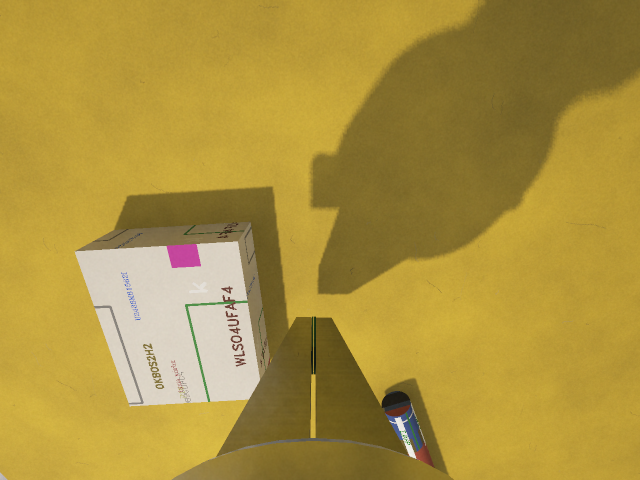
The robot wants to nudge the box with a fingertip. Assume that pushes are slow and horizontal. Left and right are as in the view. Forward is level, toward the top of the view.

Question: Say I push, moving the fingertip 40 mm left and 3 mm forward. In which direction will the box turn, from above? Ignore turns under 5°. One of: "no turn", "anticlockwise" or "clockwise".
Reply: no turn
